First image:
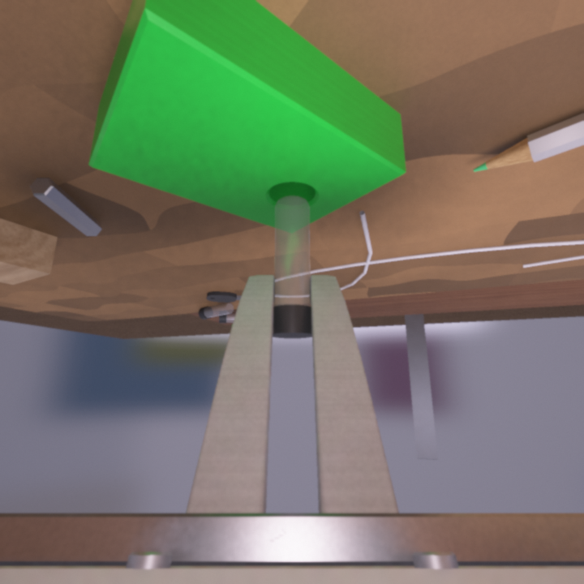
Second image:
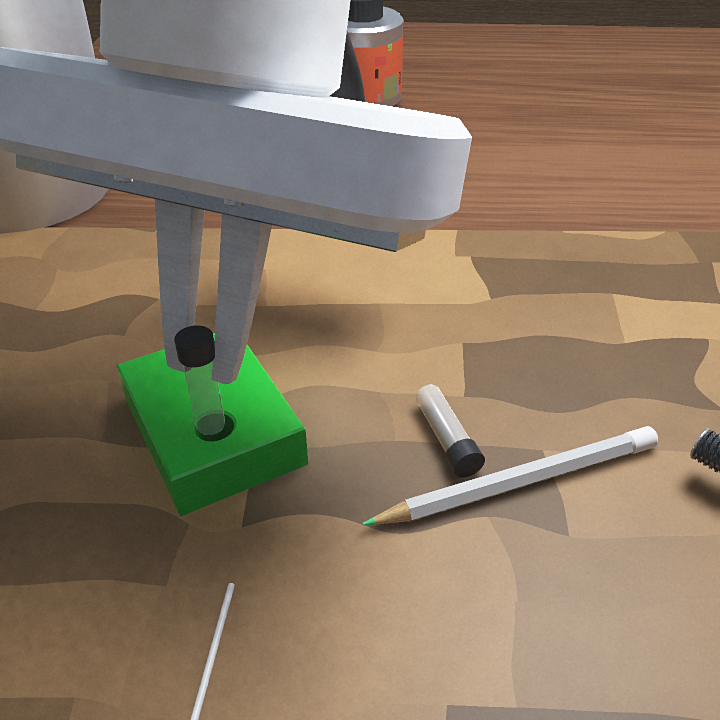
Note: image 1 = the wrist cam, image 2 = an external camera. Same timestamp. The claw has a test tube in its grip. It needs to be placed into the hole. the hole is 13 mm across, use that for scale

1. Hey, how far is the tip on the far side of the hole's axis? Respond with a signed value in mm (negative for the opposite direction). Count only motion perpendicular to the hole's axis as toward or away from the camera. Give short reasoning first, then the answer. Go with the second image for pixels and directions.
The second image: tip at [210, 425], hole at [213, 425]
The first image: tip at [292, 203], hole at [292, 196]
Let g be the gap along the axis, d the offset away from the second image's camera, and s the offset to the right in the second image
s ≈ -1.0 mm
In the second image it looks 0.0 mm out along the axis: 0.72 g + 0.7 d = 0.0
In the first image it looks 1.9 mm out along the axis: 0.86 g - 0.39 d - 0.32 s = 1.9
Solving: g = 1.3 mm, d = -1.3 mm
Final answer: -1.3
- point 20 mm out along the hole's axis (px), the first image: [292, 264]
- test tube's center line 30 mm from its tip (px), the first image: [292, 307]
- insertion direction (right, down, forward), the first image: [0.00, -0.97, 0.26]
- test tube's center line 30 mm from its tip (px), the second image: [197, 355]
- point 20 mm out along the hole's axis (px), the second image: [205, 380]
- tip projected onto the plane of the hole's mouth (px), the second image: [211, 428]
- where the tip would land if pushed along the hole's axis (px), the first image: [292, 199]
